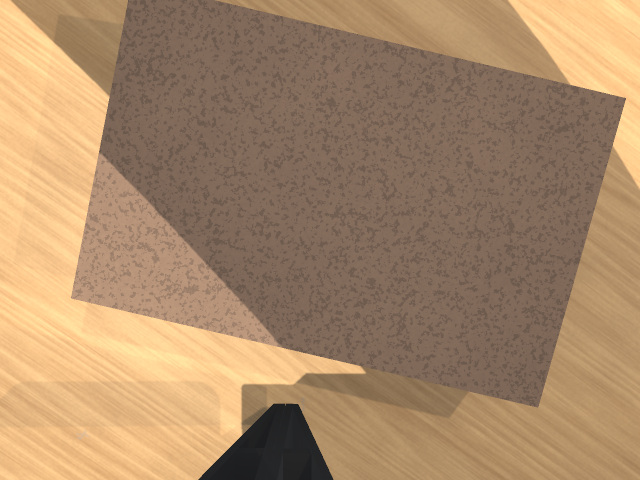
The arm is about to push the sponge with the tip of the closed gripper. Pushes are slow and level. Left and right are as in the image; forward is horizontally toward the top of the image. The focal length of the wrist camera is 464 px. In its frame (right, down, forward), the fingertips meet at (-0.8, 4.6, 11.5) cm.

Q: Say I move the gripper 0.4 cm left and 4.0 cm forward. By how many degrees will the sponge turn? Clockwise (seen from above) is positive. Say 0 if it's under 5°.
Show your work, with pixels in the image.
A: The push goes from (285, 423) to (268, 264).
In the image, it goes mostly up.
The center of mass is at (339, 200).
The push's line passes left of the center of mass.
Pushing up, left of the center of mass, turns it clockwise.
Answer: 13

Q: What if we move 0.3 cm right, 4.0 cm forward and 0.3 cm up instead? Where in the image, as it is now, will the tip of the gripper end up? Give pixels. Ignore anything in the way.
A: (294, 266)
